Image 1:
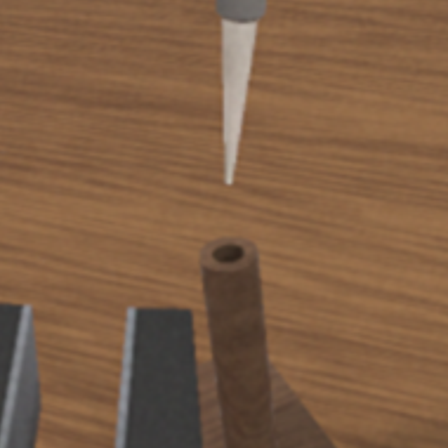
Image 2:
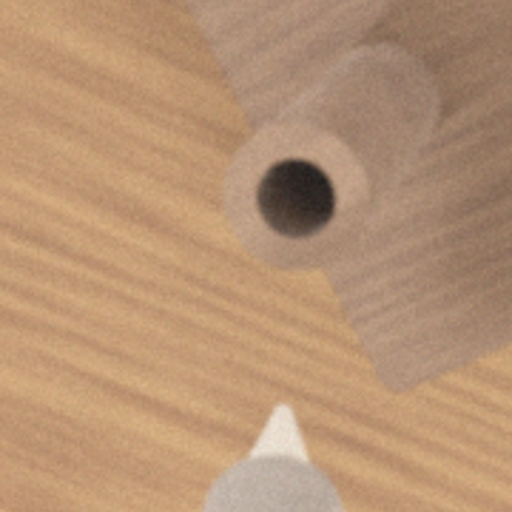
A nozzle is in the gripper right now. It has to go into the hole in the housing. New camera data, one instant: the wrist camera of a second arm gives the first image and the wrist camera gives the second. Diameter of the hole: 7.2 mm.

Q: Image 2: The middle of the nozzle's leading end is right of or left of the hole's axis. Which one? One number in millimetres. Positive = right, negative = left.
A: 3

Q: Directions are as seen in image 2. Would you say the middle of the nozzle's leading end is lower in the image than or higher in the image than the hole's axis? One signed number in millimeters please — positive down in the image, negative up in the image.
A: 12

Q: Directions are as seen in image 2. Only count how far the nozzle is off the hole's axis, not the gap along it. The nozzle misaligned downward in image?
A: Yes

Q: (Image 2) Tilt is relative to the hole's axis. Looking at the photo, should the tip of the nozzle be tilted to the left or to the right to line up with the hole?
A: To the right.

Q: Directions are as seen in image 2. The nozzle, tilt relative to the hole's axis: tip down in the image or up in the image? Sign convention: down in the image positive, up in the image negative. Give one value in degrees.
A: 4
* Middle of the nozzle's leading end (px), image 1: (228, 182)
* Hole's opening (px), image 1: (228, 253)
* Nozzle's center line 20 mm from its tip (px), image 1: (235, 87)
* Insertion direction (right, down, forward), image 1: [0.10, 0.79, 0.61]
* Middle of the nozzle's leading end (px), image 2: (283, 413)
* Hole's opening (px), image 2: (296, 198)
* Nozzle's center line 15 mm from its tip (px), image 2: (279, 454)
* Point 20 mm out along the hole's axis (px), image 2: (255, 243)
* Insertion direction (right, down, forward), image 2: [0.07, -0.34, 0.94]
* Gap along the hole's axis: 26 mm
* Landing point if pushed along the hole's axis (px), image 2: (331, 335)
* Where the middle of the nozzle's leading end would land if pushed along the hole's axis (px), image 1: (240, 287)
